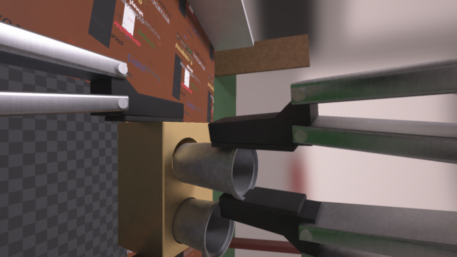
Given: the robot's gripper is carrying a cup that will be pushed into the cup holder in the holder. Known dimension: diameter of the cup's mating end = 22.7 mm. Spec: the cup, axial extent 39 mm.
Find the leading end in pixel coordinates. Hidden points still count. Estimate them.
(186, 162)

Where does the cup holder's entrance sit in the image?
(187, 159)

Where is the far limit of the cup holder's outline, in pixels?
(201, 161)

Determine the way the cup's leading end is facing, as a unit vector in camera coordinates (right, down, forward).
[-0.86, 0.00, 0.51]

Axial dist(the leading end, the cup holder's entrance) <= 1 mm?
yes

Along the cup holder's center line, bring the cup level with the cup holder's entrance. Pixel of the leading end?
(186, 162)

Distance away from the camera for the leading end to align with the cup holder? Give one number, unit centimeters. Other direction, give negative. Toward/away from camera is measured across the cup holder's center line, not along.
0.1
